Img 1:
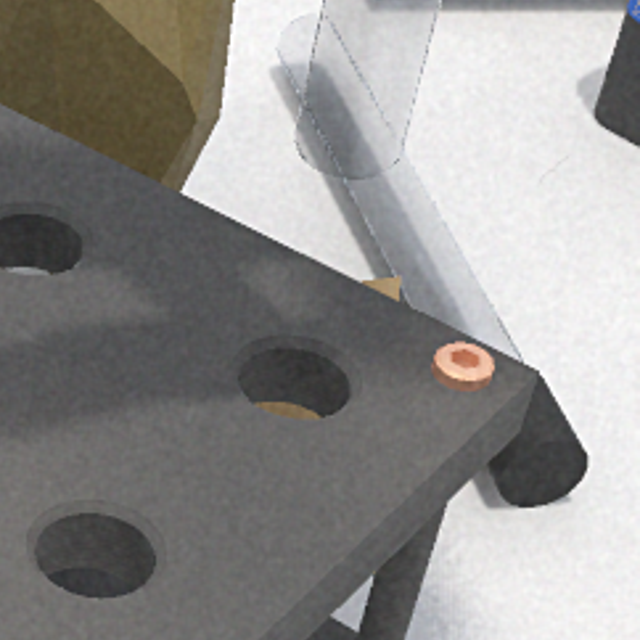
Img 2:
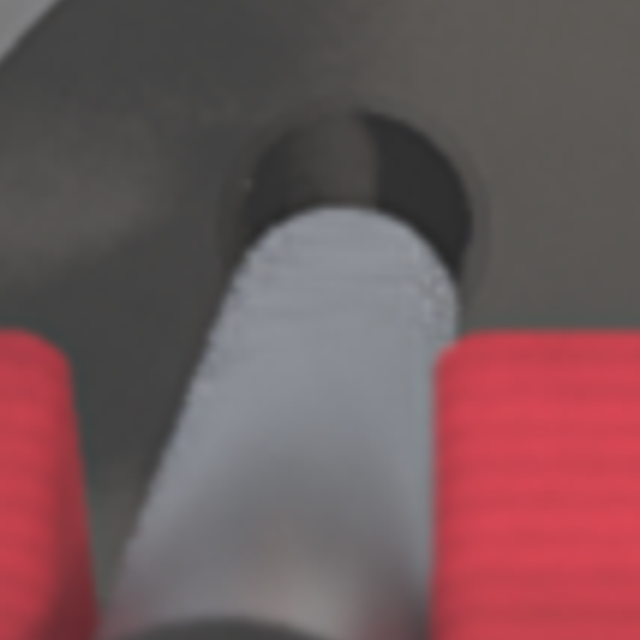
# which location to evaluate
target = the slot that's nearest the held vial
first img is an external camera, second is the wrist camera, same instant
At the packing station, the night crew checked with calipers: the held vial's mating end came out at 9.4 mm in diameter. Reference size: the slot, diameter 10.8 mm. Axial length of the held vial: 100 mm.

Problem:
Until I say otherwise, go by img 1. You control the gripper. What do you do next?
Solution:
It's lined up and straight, so push it straight in.
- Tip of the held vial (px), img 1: [346, 151]
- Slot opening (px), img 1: [296, 376]
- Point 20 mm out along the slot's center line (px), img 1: [336, 206]
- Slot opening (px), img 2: [354, 230]
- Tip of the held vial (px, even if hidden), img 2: [343, 321]
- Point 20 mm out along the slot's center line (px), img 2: [339, 291]
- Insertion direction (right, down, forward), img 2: [0.00, -0.15, 0.99]
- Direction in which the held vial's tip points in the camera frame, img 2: [0.00, -0.15, 0.99]
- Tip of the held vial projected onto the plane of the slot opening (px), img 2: [361, 238]
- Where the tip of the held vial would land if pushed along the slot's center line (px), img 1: [293, 378]
